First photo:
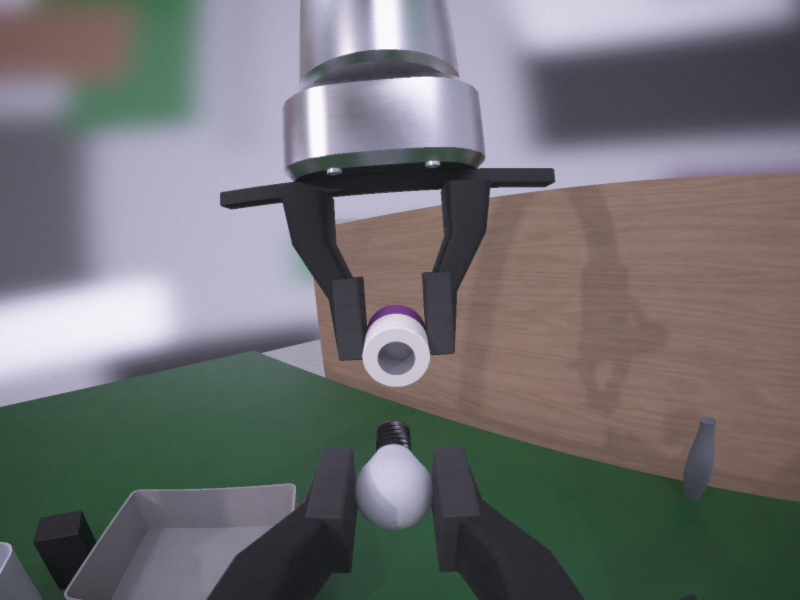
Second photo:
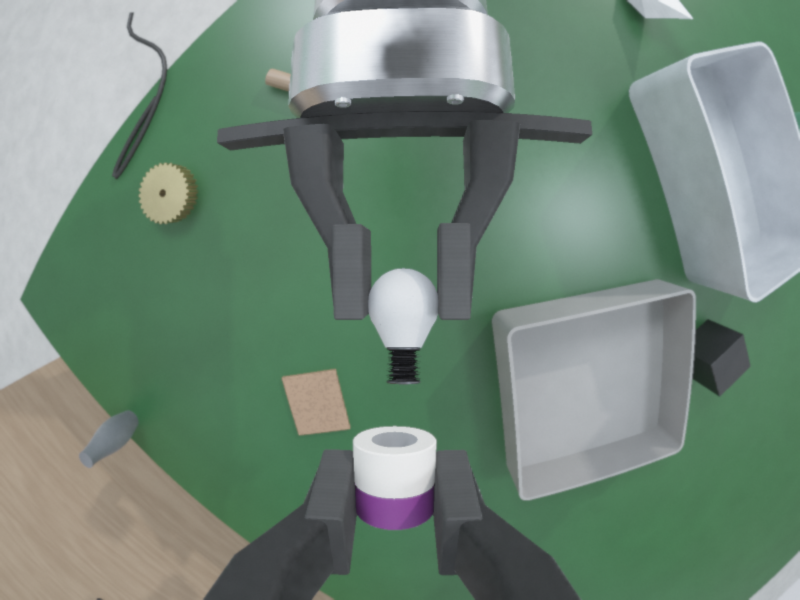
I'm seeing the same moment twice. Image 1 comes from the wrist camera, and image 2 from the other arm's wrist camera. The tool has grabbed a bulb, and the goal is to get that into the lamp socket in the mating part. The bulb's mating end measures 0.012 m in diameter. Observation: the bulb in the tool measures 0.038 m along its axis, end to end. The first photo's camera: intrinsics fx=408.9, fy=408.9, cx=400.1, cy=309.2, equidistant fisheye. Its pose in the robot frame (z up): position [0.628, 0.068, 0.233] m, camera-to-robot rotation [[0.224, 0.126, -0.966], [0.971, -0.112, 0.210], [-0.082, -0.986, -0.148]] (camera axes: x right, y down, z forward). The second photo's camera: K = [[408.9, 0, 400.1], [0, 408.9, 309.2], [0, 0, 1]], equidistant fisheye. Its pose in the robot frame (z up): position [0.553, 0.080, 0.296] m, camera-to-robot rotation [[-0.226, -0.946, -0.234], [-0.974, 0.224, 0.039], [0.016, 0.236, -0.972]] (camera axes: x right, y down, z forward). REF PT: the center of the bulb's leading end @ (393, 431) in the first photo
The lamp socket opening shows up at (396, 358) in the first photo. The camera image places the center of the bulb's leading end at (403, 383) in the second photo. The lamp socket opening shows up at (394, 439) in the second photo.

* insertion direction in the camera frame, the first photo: [-0.01, -0.34, 0.94]
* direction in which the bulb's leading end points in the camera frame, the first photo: [-0.02, -0.48, 0.88]
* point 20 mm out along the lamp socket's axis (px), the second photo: (394, 371)
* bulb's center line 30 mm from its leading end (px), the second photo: (403, 294)
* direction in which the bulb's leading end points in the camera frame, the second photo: [0.00, 0.99, -0.11]
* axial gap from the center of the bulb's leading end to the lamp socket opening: 12 mm
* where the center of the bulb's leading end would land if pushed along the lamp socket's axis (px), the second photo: (403, 416)
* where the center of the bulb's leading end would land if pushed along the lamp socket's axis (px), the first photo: (393, 412)
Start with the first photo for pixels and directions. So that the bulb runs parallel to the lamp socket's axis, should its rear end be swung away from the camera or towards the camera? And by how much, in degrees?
towards, 9 degrees
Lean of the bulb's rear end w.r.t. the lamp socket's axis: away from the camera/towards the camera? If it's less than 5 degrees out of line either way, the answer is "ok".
away
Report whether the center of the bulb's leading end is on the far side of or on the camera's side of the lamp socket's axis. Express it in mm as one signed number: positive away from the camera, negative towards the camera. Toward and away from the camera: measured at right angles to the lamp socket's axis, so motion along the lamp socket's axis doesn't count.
23
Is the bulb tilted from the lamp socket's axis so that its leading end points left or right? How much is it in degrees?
left, 1 degree
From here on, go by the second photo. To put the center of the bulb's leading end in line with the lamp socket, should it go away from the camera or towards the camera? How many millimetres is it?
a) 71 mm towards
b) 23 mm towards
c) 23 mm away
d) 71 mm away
b
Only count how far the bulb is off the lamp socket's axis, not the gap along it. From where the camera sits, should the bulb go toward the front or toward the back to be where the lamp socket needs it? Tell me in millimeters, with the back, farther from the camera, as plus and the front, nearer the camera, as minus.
-23 mm
